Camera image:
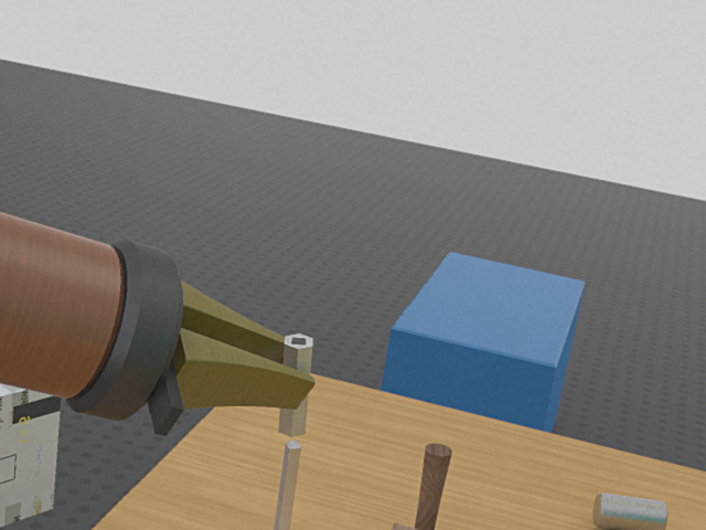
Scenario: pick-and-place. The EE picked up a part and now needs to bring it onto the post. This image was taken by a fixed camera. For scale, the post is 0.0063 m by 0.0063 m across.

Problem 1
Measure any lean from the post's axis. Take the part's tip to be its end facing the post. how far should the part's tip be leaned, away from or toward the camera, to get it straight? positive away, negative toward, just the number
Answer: -7°
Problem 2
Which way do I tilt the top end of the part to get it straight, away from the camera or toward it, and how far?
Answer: Away from the camera, 7 degrees
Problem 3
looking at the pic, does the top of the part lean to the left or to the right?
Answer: left
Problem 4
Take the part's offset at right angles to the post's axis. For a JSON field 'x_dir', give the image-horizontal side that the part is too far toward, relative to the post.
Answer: left
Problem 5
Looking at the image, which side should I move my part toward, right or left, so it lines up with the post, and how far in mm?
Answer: Right, 1.8 mm
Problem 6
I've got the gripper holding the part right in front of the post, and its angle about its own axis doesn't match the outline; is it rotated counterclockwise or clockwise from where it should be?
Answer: It's rotated 19° clockwise from where it should be.
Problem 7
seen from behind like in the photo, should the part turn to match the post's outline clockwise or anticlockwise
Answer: anticlockwise
